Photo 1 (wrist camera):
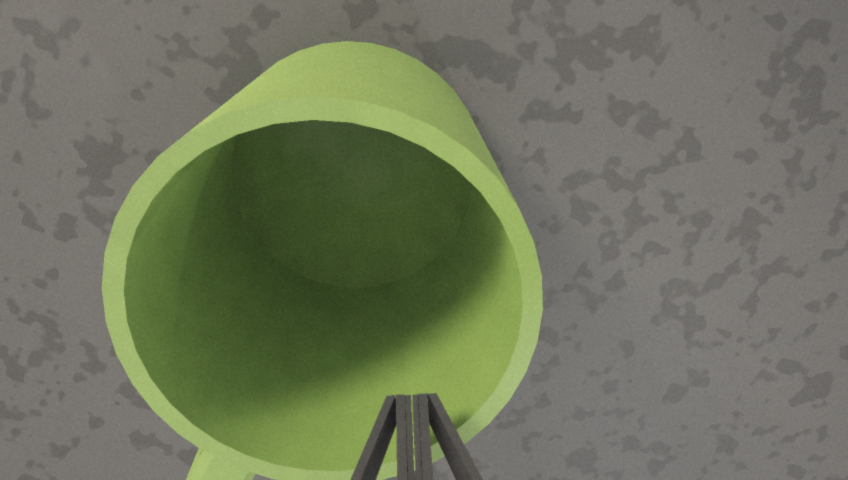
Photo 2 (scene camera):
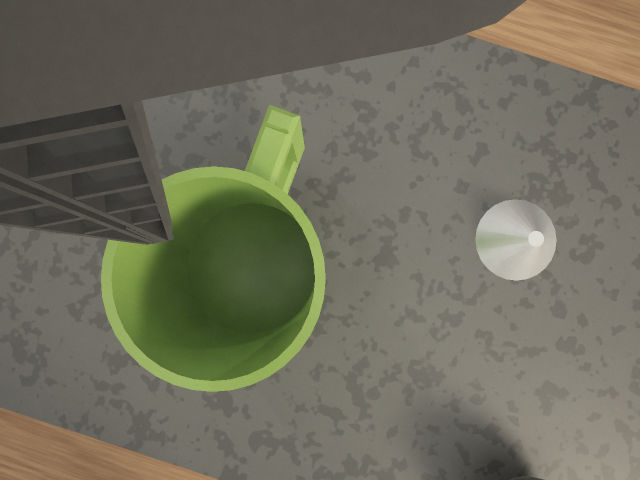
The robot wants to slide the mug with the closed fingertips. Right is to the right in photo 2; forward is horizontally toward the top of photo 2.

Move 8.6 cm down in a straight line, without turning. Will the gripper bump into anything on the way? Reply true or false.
true
